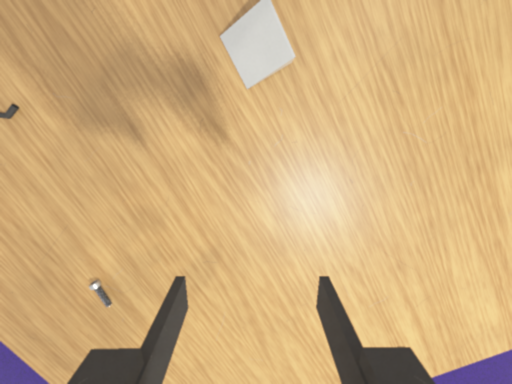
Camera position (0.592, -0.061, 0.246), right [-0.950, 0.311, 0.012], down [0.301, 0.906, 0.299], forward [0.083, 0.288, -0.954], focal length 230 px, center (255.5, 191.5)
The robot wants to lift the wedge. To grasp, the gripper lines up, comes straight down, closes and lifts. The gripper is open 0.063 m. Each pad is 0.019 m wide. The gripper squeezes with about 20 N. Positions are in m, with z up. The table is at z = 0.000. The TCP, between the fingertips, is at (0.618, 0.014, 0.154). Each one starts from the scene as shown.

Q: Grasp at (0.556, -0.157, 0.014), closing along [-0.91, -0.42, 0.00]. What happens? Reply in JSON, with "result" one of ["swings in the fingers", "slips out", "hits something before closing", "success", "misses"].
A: {"result": "slips out"}

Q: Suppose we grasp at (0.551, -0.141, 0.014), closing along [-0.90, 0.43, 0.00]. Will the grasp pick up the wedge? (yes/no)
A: no

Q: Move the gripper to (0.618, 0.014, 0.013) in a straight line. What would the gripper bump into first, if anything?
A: Nothing

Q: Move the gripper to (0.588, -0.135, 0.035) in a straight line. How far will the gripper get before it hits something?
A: All the way
